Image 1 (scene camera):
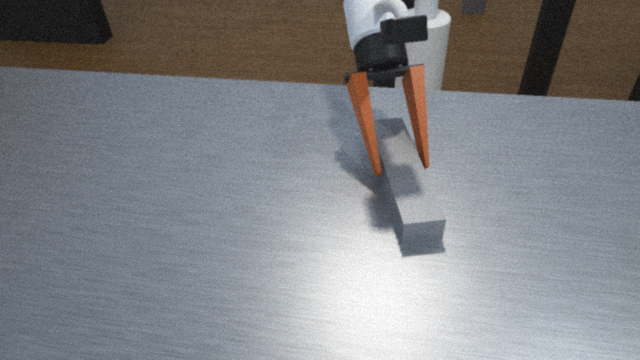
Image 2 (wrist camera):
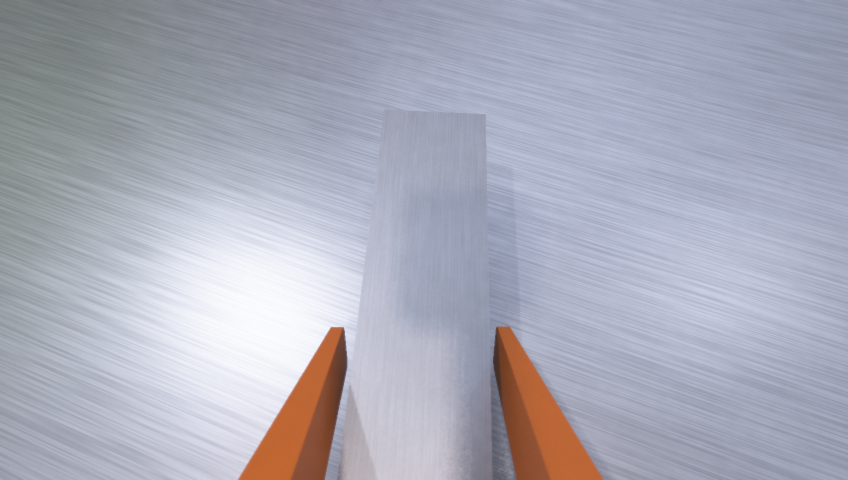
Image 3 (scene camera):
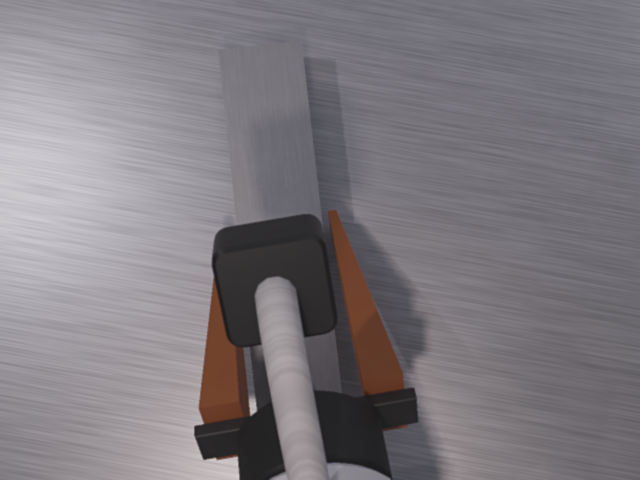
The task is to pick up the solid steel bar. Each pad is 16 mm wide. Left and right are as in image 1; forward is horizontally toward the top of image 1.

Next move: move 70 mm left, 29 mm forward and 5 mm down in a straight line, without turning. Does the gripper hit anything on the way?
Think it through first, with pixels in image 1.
Path of the gripper's tip: (402, 172) to (338, 161)
Height above the table: 16 mm to 11 mm
After 4 mm, a finger hits the solid steel bar at (411, 140).
Answer: Yes
